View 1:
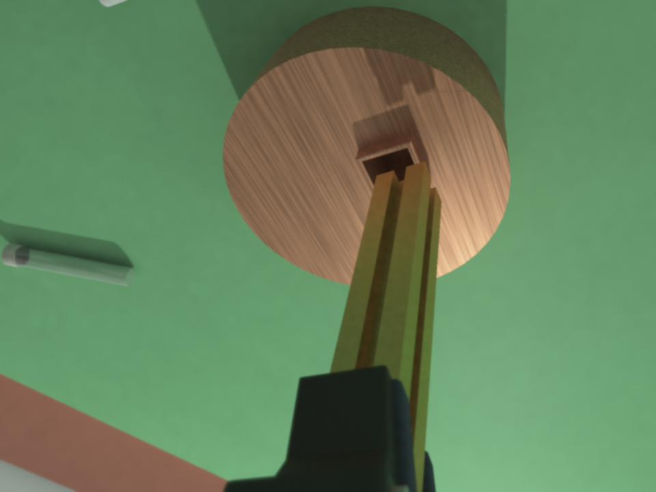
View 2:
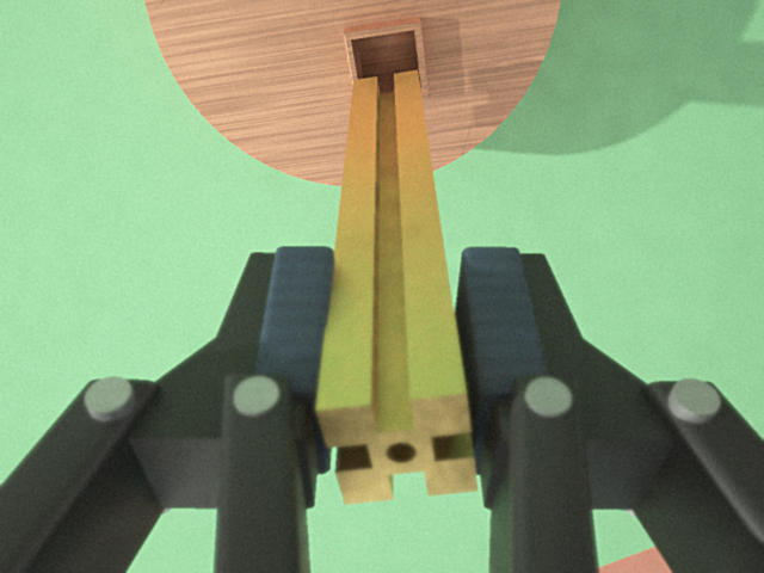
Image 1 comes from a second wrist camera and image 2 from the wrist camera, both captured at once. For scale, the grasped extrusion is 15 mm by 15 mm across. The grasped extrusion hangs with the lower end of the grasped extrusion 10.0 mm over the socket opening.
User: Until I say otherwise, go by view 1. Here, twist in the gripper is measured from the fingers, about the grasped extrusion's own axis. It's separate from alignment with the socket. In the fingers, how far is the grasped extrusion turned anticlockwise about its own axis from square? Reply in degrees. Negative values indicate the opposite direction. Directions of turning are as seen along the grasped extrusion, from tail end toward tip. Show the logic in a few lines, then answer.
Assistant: Across its tip, its midline runs from (386, 194) to (433, 181)
Square in the fingers, that would run from (384, 191) to (434, 185)
So it's rolled about 9° anticlockwise
Final answer: 9
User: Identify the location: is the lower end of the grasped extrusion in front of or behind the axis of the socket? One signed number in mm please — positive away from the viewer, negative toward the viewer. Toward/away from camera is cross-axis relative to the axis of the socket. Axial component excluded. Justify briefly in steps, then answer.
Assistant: View 1: tip at (409, 188), socket at (393, 174)
View 2: tip at (390, 106), socket at (387, 67)
Let g be the gap along the axis, d the offset away from view 1's camera, and s the offset to the right in view 1
s ≈ 5.6 mm
In view 1 it looks 3.3 mm out along the axis: 0.57 g + 0.82 d - 0.03 s = 3.3
In view 2 it looks 0.5 mm across the axis (right is positive): -0.93 d - 0.37 s = 0.5
Solving: g = 10.1 mm, d = -2.8 mm
Final answer: -2.8
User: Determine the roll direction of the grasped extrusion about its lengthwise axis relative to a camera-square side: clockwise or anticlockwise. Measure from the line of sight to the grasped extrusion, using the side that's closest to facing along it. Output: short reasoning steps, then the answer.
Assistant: Across its tip, its midline runs from (386, 194) to (433, 181)
Square to the camera, that would run from (384, 185) to (434, 191)
So it's rolled about 28° anticlockwise
Final answer: anticlockwise
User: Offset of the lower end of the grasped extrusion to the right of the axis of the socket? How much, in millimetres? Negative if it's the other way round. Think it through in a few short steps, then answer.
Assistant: Tip at (409, 188), socket at (393, 174)
Gap along the axis ≈ 10.0 mm
Pushed straight in, it lands at (412, 169)
Its miss has a component of 17.9 px to the right
Scale that way ≈ 3.18 px/mm
Offset = 17.9 / 3.18 = 5.6 mm
Final answer: 5.6
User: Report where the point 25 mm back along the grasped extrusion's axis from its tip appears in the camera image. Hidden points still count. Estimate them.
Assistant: (400, 244)
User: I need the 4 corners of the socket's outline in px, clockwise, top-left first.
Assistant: (361, 161), (407, 147), (424, 187), (380, 198)
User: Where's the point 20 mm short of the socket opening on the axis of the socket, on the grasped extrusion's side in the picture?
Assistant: (385, 213)
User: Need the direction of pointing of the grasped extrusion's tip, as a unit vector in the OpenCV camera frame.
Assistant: [0.21, -0.68, 0.71]
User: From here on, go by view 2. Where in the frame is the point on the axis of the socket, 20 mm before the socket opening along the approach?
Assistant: (387, 94)
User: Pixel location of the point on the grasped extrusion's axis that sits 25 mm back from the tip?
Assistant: (391, 148)
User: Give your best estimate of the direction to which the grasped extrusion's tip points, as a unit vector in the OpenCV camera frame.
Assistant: [0.00, -0.57, 0.82]
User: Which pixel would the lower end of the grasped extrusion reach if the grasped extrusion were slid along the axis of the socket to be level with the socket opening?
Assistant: (390, 92)
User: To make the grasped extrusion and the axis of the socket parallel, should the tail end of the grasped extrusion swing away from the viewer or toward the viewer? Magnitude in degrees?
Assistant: 0°
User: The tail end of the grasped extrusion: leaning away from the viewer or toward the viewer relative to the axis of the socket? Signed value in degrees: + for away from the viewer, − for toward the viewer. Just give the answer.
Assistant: 0
